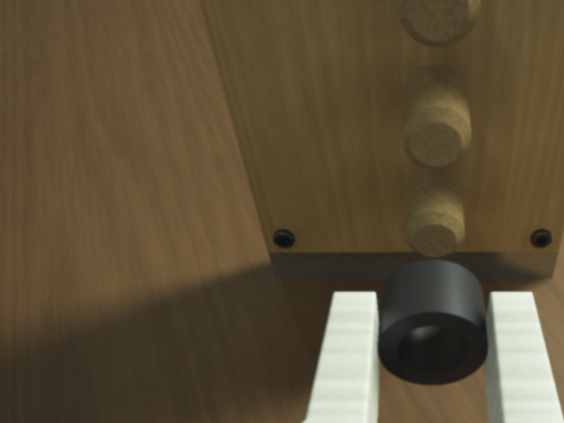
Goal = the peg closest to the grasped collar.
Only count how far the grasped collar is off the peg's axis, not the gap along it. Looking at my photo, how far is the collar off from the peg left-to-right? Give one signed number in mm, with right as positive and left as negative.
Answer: -0.9 mm
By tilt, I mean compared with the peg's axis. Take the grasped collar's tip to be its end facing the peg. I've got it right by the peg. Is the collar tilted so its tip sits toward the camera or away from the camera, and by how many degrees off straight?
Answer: Tip away from the camera, 3.9°
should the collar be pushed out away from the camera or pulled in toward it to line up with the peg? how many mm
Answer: pulled in toward the camera, 3.0 mm
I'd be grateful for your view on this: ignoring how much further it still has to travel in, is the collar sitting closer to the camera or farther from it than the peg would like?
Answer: farther
